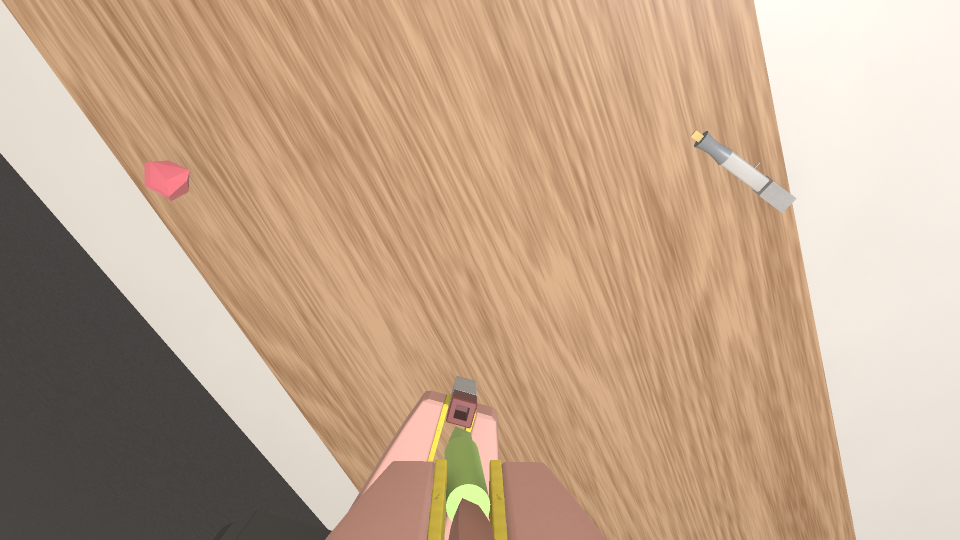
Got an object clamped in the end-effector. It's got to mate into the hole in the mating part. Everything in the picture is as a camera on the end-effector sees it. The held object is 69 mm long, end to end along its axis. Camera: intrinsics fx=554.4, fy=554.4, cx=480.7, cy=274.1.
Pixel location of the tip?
(459, 436)
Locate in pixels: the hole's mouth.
(461, 412)
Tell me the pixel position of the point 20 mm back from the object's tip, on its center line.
(463, 467)
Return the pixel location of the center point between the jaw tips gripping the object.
(468, 481)
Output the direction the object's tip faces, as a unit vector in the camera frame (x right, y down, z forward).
[-0.08, 0.00, 1.00]
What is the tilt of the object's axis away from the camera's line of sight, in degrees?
16
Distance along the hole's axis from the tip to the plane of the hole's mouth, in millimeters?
Hard to tell from nearly end-on: probably 37 to 56 mm. A side view would help.
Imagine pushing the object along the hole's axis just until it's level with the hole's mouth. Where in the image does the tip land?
(463, 395)
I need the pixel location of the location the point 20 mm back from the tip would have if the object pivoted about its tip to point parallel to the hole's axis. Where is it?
(457, 466)
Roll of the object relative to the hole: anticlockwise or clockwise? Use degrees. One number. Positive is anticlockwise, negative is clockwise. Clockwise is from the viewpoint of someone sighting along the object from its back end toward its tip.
-10
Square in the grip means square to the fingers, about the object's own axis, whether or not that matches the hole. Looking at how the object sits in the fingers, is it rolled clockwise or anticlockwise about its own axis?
clockwise
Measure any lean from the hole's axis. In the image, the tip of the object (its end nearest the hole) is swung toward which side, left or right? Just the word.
left
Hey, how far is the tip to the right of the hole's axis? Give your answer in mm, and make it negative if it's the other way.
0.5
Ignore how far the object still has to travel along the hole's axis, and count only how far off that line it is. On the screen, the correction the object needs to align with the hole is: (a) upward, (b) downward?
(b) downward
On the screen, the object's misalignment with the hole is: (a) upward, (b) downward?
(a) upward
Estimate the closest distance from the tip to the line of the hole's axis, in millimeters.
5.4
